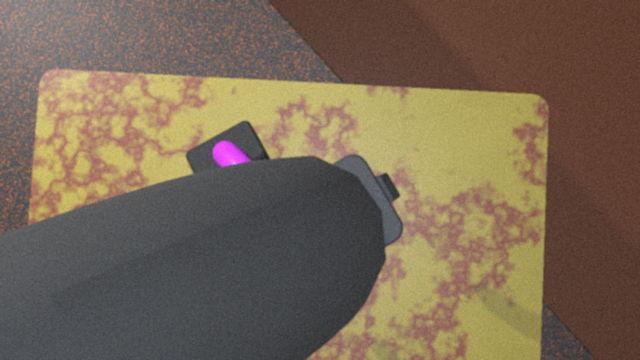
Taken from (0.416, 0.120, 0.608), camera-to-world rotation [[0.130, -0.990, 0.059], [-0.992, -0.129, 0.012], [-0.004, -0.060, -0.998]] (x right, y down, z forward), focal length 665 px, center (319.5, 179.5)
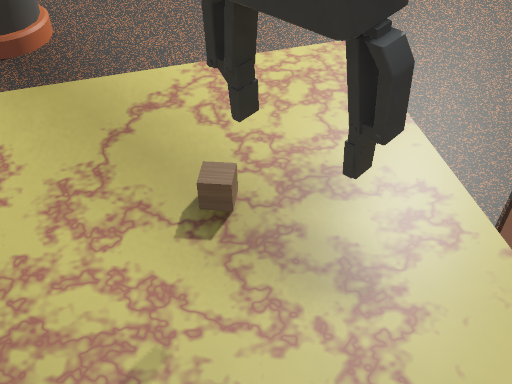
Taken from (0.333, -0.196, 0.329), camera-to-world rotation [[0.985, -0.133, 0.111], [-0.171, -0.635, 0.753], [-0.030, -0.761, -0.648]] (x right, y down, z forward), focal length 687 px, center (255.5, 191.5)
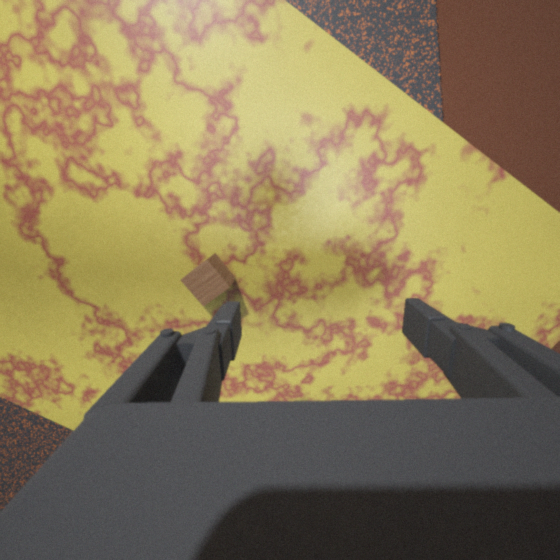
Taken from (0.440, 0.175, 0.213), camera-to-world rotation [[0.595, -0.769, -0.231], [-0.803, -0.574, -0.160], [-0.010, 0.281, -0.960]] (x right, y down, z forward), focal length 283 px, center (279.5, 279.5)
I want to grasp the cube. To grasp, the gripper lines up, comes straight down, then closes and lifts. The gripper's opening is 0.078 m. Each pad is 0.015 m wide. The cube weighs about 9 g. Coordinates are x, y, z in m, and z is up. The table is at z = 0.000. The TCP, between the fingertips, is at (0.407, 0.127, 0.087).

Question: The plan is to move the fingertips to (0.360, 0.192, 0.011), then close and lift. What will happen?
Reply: It's held firmly, and lifts cleanly.
